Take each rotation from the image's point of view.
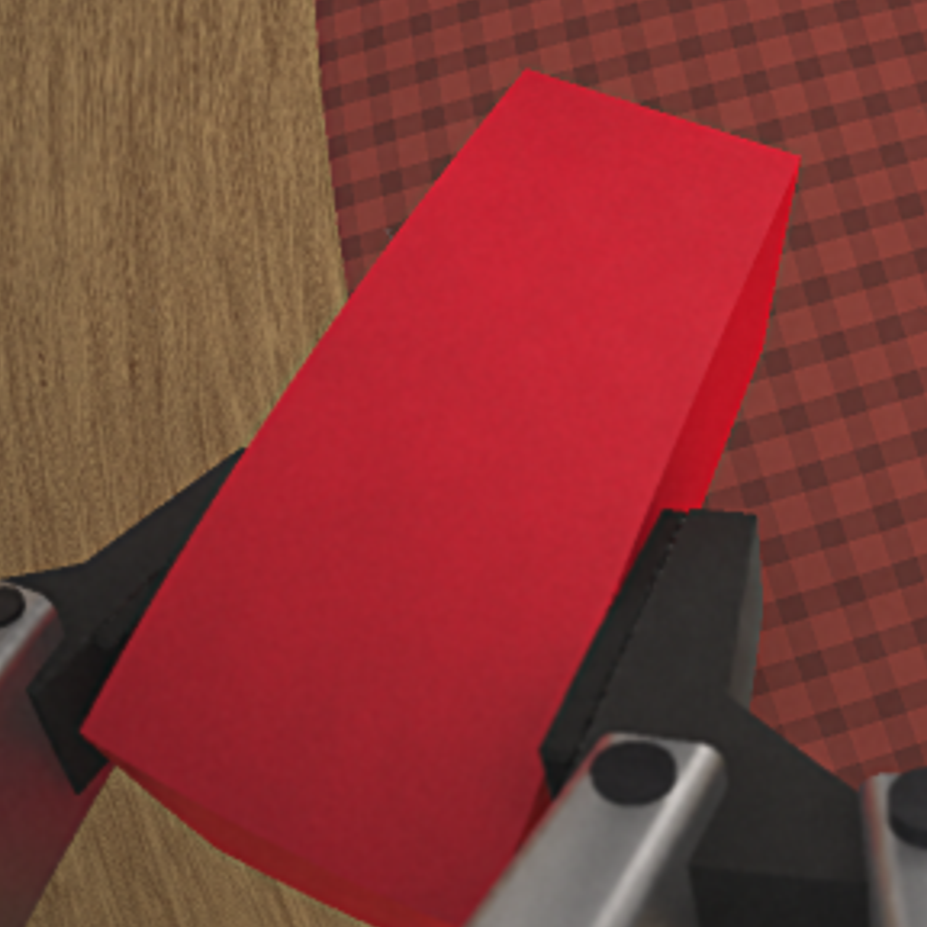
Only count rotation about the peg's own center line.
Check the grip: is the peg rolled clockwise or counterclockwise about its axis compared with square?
Clockwise
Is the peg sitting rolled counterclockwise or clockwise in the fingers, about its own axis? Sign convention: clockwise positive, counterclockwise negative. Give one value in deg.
13.5
